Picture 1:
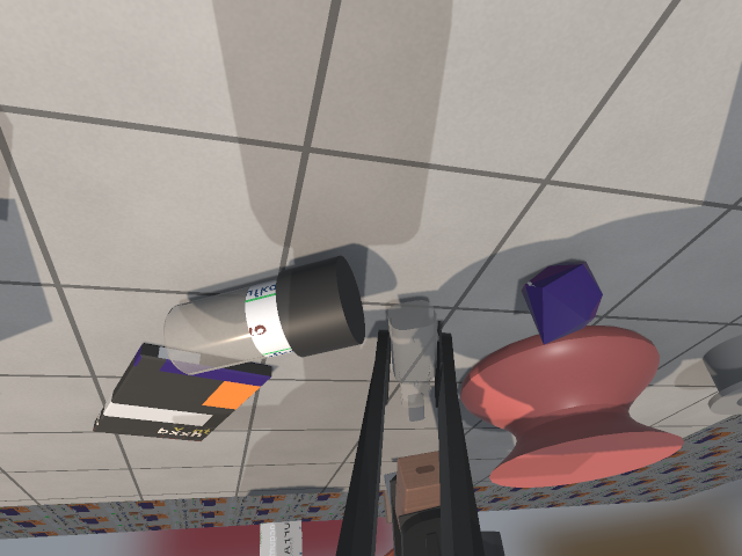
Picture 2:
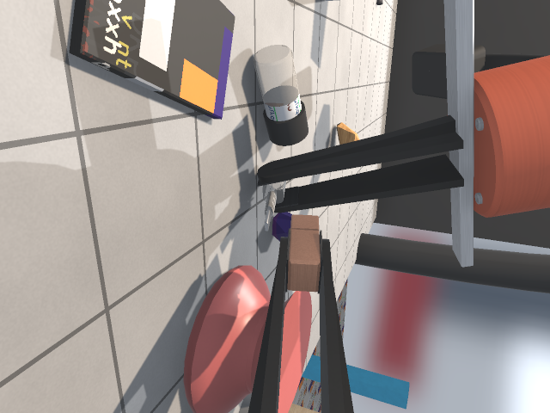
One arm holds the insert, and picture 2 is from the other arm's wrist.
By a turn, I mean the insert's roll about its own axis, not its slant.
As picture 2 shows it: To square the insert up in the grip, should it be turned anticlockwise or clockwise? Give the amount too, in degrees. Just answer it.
13° anticlockwise

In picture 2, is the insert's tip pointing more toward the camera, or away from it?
toward

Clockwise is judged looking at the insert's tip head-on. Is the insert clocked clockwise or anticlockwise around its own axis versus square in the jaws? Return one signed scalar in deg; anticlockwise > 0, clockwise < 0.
-13
